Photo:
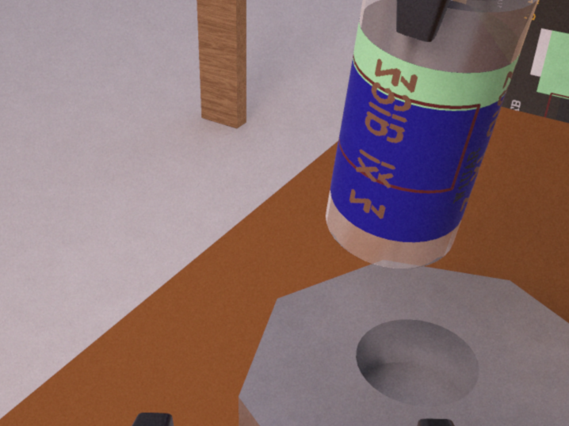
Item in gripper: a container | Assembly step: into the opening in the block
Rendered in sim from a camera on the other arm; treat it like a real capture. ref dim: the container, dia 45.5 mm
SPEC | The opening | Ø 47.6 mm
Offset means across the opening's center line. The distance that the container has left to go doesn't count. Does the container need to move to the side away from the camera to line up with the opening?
No
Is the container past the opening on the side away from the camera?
Yes
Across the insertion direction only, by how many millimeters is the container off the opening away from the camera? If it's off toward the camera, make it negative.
+5 mm
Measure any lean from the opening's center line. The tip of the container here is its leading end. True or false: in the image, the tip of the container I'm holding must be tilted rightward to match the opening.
True
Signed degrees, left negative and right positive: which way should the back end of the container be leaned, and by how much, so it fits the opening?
-5°
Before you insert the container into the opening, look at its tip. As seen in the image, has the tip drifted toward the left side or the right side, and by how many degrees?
The left side, 5 degrees
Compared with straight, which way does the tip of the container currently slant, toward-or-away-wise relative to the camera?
Away from the camera
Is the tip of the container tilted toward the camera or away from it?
away
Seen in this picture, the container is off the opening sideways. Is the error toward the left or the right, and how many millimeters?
Toward the left, 18 mm
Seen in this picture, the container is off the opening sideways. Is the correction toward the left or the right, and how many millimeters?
Toward the right, 18 mm
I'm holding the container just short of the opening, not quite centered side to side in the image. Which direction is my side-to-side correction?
Rightward.
